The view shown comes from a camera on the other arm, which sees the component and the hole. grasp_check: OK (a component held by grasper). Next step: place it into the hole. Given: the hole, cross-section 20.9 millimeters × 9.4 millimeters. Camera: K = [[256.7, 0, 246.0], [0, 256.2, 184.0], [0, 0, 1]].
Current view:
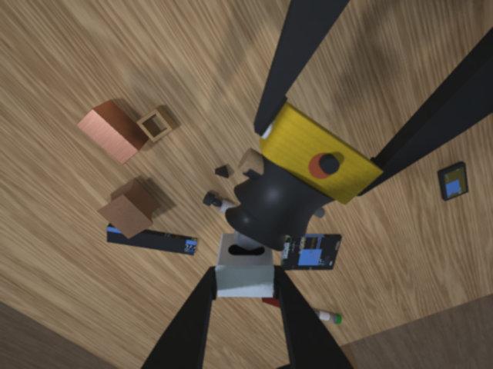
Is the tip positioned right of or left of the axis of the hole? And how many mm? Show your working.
Tip at (242,244), hole at (246,249)
Gap along the axis ≈ 3.3 mm
Pushed straight in, it lands at (243,249)
Its miss has a component of 3.4 px left
Scale that way ≈ 1.78 px/mm
Offset = 3.4 / 1.78 = 1.9 mm
So: 1.9 mm left

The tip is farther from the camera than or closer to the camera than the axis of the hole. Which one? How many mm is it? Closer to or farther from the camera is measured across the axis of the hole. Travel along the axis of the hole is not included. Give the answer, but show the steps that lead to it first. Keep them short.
Tip at (242,244), hole at (246,249)
Gap along the axis ≈ 3.3 mm
Pushed straight in, it lands at (243,249)
Its miss has a component of 0.6 px farther from the camera
Scale that way ≈ 1.23 px/mm
Offset = 0.6 / 1.23 = 0.5 mm
So: 0.5 mm farther

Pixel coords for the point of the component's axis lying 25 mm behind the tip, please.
(268,212)

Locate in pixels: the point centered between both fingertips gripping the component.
(307,163)

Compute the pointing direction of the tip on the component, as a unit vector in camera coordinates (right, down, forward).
[-0.54, 0.75, 0.38]

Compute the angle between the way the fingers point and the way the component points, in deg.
0

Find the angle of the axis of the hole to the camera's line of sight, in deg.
48

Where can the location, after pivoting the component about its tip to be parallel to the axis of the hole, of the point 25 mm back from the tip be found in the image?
(241,206)
